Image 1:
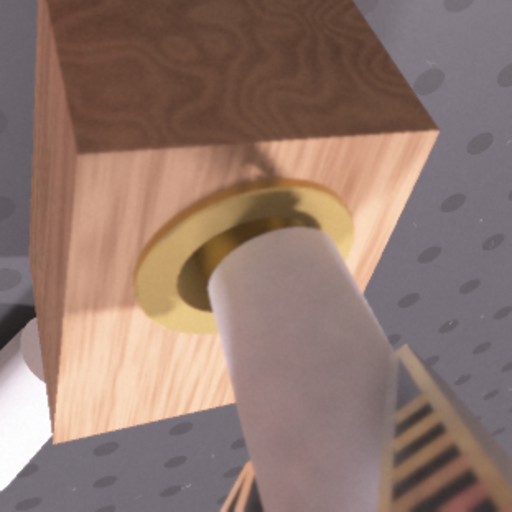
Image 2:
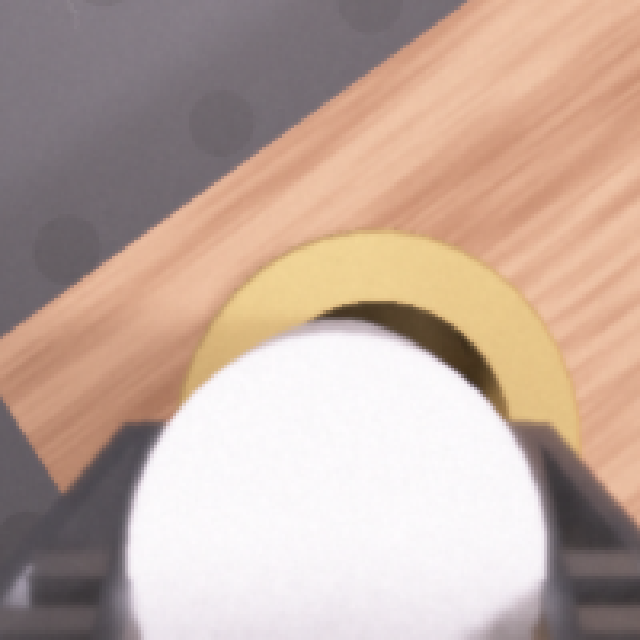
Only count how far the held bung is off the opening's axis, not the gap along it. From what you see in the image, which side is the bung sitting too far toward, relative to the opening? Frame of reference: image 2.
The left
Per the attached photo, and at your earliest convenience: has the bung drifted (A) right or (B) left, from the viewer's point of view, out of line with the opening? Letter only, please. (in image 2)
B
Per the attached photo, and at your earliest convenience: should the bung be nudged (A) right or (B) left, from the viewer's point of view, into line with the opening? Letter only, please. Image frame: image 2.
A
